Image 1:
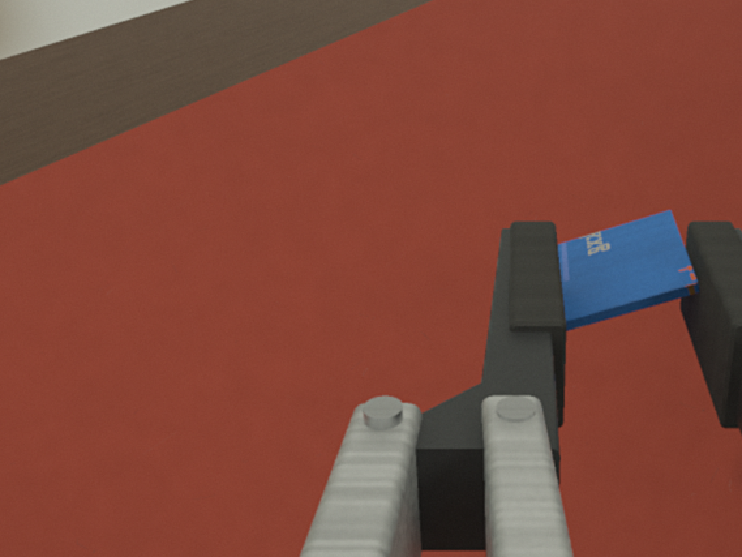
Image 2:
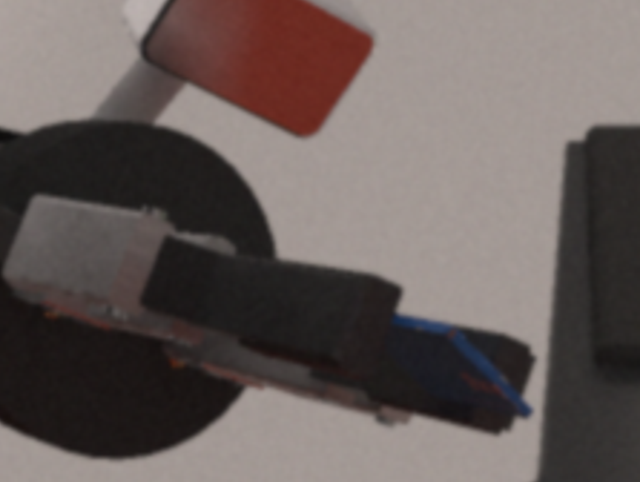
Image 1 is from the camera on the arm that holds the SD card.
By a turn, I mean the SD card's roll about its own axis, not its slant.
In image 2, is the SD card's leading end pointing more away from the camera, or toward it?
Toward

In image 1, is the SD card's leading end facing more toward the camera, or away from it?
Away

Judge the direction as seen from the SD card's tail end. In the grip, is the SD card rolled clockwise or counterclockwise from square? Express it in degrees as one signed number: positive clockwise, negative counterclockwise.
-19
